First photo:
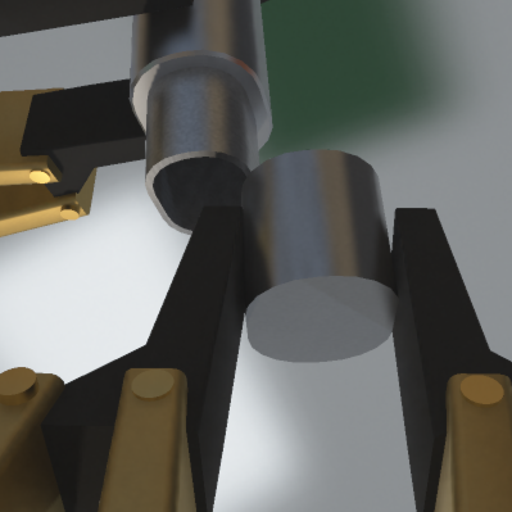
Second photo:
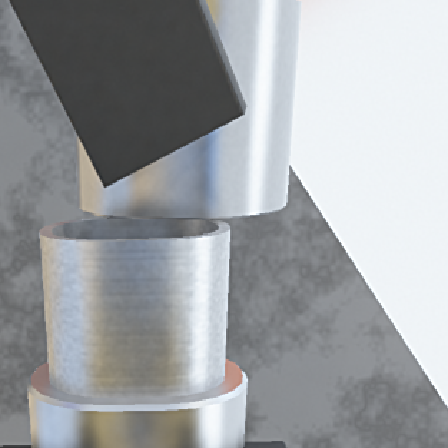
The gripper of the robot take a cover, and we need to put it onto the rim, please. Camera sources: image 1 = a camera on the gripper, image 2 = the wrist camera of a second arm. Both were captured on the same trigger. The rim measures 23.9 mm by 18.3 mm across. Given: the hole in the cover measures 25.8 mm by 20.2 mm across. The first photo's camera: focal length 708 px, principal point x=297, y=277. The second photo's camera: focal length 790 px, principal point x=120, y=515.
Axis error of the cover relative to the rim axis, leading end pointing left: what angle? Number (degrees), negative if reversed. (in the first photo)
-1

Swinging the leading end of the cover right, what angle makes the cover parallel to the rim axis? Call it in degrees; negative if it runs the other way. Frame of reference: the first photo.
-1

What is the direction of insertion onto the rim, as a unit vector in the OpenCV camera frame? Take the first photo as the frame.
[-0.09, -0.85, 0.52]

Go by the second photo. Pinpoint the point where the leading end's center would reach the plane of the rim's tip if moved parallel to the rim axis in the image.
x=181, y=208

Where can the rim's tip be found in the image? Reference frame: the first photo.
x=206, y=197

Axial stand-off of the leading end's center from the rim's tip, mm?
0.4 mm

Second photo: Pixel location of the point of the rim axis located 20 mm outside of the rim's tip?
x=132, y=43

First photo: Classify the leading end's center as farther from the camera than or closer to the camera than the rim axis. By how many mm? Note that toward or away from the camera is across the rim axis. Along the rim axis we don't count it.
farther, 3.6 mm

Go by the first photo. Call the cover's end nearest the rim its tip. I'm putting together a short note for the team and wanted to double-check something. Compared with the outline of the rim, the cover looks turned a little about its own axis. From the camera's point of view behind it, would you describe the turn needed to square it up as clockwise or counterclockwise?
Counterclockwise

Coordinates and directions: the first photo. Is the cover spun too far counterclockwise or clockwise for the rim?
Clockwise

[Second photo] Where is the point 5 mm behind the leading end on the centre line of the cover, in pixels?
x=182, y=167

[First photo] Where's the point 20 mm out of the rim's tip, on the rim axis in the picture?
x=209, y=297

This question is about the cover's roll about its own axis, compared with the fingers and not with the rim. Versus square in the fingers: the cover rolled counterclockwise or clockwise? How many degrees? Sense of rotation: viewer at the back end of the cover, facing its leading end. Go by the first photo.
clockwise, 1°

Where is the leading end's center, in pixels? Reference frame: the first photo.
x=309, y=204

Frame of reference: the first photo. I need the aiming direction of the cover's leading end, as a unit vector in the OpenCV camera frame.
[-0.07, -0.85, 0.51]

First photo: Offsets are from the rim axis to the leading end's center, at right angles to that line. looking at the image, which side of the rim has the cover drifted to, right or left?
right

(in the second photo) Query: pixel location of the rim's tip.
x=134, y=228

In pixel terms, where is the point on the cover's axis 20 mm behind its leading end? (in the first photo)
x=319, y=301

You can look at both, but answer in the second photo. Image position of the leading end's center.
x=181, y=205

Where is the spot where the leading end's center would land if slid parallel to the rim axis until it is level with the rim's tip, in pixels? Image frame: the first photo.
x=309, y=202

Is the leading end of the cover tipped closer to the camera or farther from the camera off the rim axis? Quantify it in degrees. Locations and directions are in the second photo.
farther, 1°

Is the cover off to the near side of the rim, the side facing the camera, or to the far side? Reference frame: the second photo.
far
